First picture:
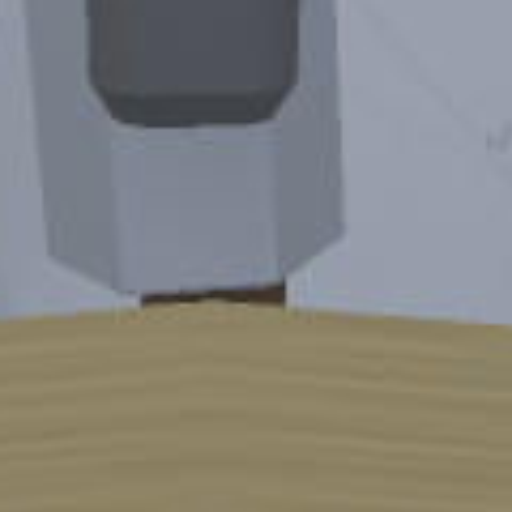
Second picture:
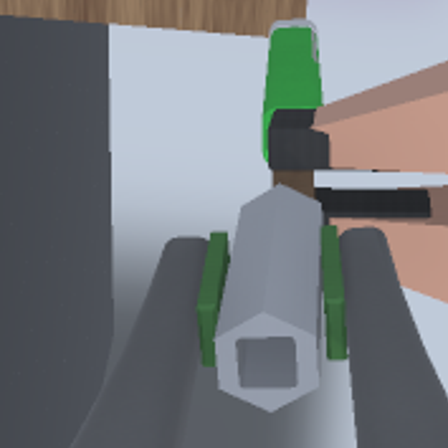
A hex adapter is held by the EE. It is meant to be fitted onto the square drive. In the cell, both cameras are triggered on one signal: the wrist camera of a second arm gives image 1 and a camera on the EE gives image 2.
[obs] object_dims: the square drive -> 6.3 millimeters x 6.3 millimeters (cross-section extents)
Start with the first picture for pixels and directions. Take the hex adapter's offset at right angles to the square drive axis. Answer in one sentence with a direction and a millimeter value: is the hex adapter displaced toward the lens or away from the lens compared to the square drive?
It is displaced 1.5 mm away from the lens.

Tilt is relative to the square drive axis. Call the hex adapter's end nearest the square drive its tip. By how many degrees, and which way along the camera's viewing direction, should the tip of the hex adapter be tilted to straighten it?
2° away from the camera

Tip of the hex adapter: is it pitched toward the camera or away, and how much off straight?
Toward, 2°

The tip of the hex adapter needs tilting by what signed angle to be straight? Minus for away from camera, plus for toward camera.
-2°

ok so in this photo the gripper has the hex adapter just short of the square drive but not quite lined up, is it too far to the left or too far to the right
too far to the left

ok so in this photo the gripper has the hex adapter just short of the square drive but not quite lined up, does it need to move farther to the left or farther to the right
farther to the right

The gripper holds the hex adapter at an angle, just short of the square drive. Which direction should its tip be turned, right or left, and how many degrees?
Left, 4 degrees

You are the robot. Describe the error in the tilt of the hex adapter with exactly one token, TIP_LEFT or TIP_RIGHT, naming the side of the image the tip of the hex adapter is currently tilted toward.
TIP_RIGHT

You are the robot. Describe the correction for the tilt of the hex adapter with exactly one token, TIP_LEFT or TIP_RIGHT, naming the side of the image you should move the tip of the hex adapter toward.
TIP_LEFT
